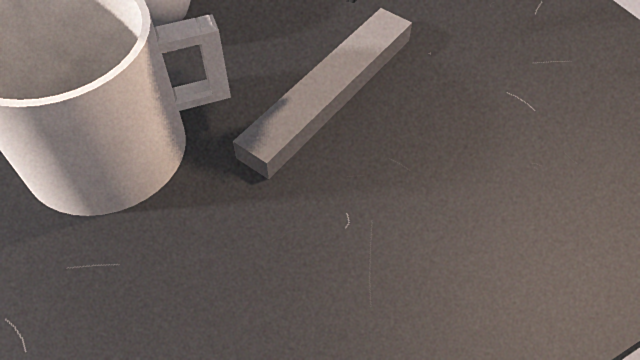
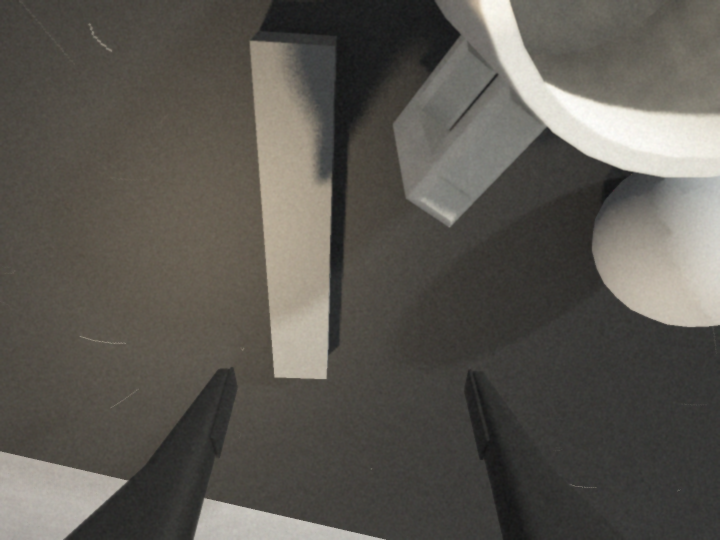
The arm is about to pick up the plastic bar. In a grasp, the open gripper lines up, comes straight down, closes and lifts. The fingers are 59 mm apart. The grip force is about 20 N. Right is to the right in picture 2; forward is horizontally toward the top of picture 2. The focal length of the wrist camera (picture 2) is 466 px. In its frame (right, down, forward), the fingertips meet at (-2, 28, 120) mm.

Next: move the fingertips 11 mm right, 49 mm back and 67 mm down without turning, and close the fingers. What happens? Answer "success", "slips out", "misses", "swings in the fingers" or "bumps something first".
bumps something first

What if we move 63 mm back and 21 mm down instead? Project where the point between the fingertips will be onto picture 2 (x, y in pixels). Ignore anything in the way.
(353, 447)

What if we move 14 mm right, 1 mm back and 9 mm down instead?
(404, 356)
